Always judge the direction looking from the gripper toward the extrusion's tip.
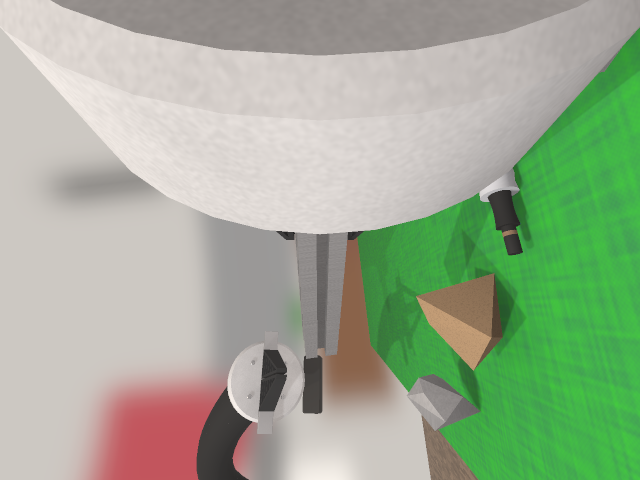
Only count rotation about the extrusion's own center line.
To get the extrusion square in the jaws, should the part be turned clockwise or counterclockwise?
clockwise
